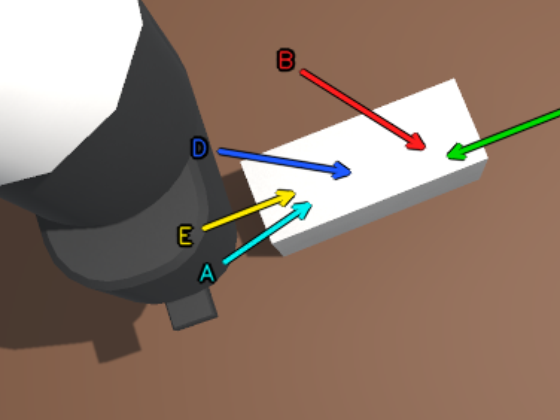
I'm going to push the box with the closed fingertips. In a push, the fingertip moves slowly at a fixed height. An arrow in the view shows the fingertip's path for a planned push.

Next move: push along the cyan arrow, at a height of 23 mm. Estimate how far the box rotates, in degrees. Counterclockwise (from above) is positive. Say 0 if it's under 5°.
0
